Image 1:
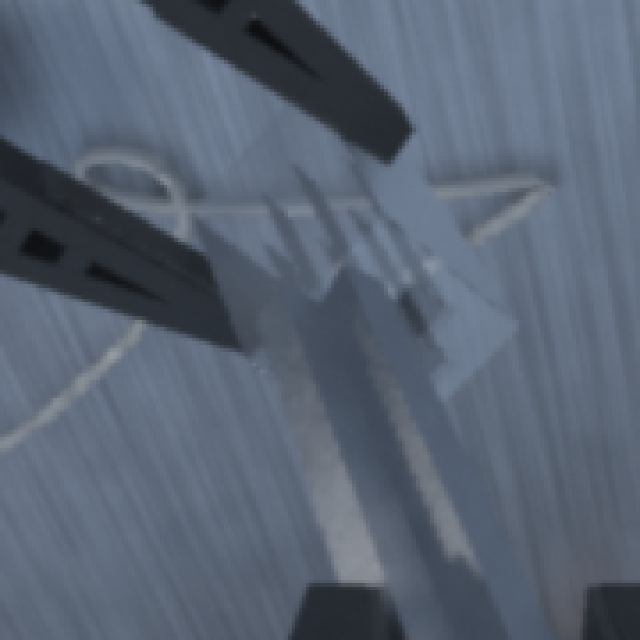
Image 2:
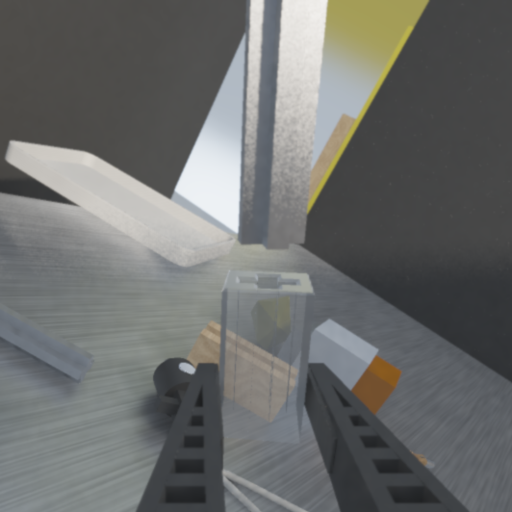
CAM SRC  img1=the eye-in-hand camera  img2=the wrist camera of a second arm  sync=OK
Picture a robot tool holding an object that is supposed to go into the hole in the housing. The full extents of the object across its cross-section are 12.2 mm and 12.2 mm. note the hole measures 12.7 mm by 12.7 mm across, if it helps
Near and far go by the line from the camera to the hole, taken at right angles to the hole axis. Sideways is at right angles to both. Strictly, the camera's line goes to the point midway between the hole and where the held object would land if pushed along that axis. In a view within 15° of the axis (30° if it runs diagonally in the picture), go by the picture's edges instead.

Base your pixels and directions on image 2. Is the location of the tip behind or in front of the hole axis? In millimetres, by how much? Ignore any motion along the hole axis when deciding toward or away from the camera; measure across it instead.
In front, 11.2 mm
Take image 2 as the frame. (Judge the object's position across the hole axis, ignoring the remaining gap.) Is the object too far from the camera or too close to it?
Too close to the camera, by 11.2 mm.
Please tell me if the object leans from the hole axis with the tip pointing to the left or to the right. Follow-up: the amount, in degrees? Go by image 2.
0 degrees
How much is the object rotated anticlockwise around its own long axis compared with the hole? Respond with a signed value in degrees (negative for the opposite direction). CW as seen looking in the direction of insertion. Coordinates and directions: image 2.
13
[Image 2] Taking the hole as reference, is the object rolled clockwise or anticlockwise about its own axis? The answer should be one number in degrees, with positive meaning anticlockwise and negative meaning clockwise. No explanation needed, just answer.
13
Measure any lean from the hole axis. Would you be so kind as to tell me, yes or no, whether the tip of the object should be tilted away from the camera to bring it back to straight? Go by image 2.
No
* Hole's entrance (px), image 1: (387, 345)
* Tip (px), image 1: (328, 330)
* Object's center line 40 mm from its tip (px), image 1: (424, 574)
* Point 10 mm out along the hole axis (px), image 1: (413, 397)
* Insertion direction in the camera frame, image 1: [-0.18, -0.53, 0.83]
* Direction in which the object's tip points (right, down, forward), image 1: [-0.13, -0.50, 0.86]
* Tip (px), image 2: (270, 241)
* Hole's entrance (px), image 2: (268, 280)
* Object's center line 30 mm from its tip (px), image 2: (282, 64)
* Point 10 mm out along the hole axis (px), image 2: (271, 235)
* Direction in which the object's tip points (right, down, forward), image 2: [0.00, 0.91, 0.43]
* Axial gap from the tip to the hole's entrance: 10.4 mm
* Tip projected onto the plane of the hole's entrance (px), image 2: (266, 293)
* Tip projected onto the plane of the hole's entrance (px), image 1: (303, 278)
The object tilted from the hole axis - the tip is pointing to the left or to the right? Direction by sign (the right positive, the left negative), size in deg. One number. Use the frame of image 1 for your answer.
2
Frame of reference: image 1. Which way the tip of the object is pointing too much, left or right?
It points too much to the right.
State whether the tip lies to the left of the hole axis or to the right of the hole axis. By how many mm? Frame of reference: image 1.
Left, 4.1 mm
